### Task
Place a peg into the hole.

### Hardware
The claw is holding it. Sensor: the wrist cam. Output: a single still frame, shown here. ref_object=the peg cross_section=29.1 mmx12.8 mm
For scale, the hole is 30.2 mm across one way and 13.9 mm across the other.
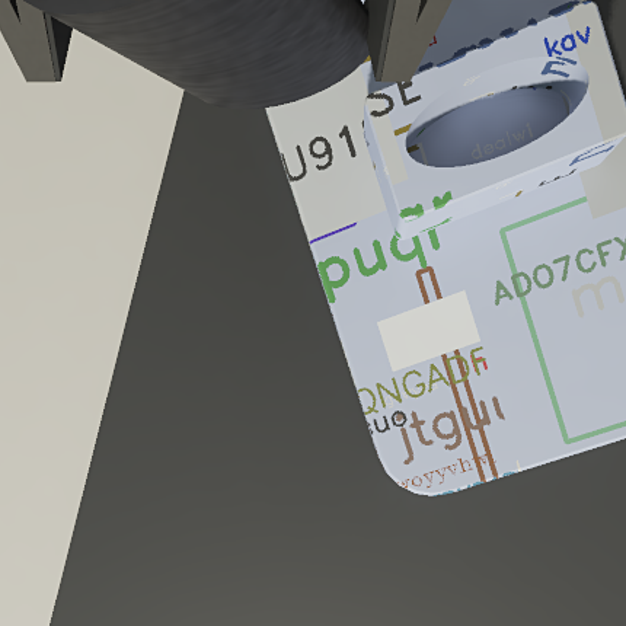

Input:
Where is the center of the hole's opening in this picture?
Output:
(495,113)
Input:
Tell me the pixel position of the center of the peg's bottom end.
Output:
(276,55)
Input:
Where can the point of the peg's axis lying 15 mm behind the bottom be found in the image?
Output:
(227,16)
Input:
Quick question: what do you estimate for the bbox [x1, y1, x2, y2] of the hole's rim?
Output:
[405, 56, 588, 167]
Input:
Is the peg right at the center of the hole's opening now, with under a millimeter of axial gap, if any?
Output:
No
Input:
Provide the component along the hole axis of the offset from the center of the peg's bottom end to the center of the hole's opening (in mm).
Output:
27.1 mm
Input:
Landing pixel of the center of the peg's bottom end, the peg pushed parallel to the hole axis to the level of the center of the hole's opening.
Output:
(292,130)
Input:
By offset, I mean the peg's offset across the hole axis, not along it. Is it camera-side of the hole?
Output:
Yes.
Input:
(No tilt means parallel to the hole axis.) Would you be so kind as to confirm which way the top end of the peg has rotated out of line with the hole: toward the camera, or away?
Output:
Toward
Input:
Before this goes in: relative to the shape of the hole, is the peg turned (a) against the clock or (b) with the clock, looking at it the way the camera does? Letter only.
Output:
b
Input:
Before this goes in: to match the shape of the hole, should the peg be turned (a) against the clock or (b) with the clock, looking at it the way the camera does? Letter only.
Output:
a
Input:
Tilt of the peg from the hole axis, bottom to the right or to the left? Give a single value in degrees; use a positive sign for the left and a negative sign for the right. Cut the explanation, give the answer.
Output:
-17
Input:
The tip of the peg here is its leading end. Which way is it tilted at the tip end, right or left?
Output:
right
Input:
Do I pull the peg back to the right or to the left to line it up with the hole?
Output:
right
